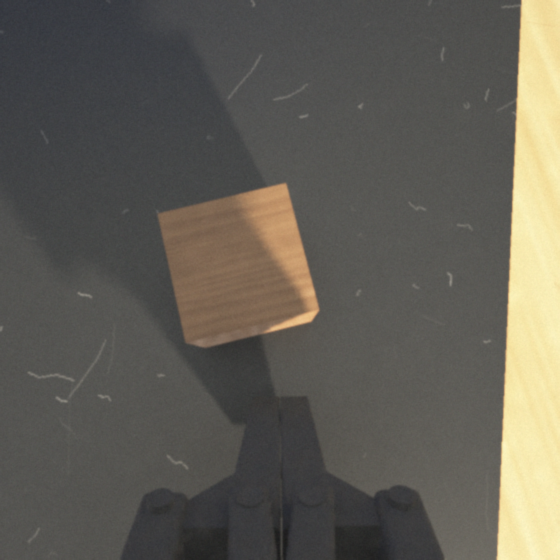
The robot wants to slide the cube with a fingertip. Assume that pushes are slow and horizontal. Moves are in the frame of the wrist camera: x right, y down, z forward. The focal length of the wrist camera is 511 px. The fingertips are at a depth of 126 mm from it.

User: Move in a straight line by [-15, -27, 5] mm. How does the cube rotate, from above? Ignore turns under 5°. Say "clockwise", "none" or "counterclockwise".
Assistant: clockwise

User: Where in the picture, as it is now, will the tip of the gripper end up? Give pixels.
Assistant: [219, 324]

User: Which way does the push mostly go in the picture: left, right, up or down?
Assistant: up
